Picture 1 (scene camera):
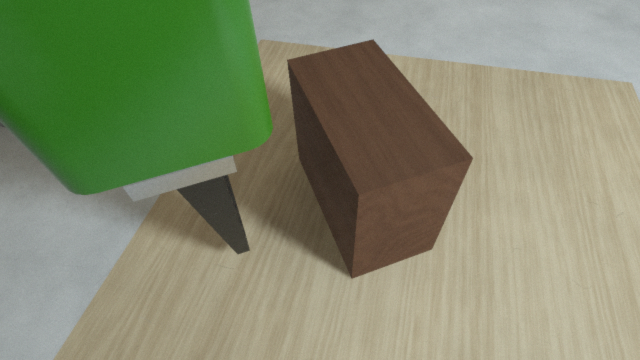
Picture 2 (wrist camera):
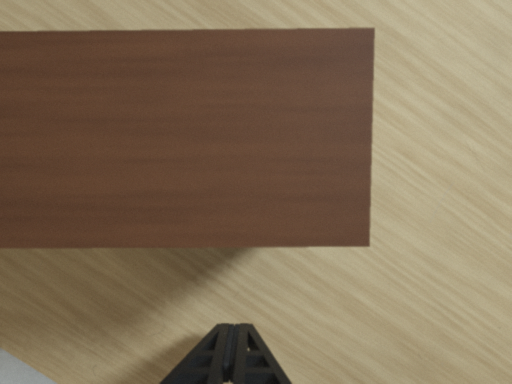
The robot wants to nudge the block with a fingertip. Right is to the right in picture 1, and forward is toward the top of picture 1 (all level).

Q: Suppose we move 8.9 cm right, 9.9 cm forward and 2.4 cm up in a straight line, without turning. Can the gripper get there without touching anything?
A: No
